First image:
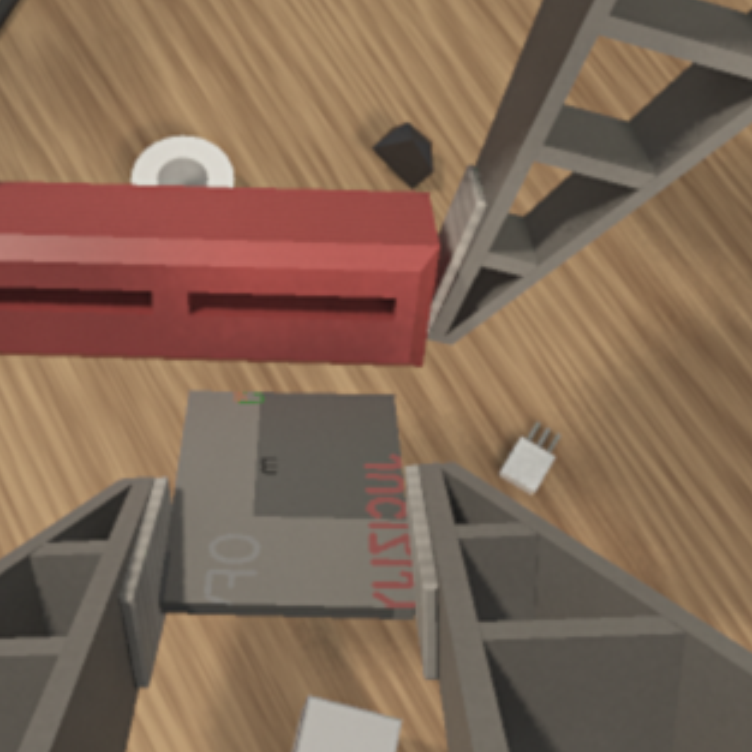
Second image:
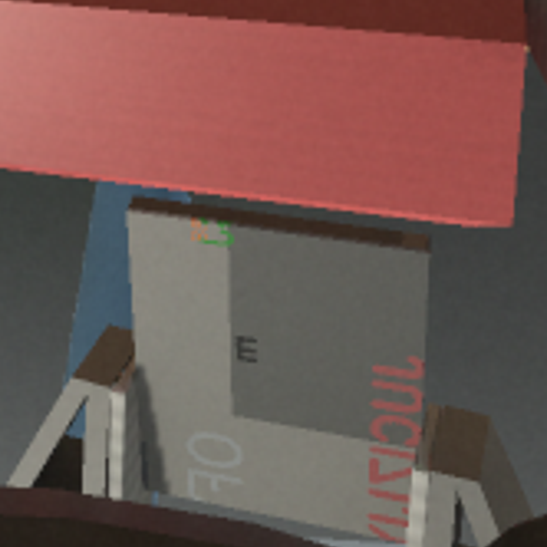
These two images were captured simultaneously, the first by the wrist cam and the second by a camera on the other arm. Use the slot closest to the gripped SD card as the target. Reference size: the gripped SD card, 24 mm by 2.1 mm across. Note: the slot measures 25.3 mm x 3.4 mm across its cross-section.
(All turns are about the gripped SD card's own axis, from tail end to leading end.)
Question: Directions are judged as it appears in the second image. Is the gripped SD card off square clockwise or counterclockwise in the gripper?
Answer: Counterclockwise
